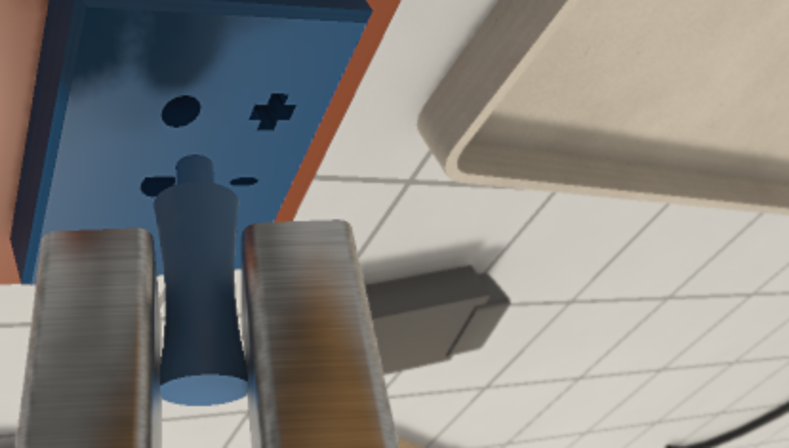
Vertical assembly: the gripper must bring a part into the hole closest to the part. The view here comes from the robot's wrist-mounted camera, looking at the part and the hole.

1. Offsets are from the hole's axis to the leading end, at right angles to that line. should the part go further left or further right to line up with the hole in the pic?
further right
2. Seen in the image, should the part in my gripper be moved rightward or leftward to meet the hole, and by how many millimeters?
Rightward, 1.1 mm
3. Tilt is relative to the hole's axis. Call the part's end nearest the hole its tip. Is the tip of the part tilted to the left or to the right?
The tip is tilted to the right.
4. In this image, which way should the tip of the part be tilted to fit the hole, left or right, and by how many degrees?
Left, 17.6 degrees
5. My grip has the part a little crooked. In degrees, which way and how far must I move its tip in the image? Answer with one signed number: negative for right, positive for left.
17.6°
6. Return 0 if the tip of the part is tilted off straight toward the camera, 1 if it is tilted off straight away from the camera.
0
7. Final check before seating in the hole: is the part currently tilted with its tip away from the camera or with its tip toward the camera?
It is tilted with its tip 5.9° toward the camera.
